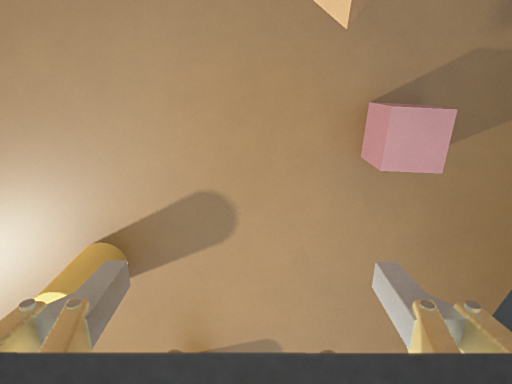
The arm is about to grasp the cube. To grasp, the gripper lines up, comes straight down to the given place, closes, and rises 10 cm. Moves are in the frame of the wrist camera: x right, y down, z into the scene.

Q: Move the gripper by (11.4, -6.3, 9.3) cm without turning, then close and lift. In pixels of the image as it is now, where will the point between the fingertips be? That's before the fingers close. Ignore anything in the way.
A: (412, 153)

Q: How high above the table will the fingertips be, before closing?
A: 2.1 cm

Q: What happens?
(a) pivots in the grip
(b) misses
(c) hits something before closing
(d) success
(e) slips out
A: d
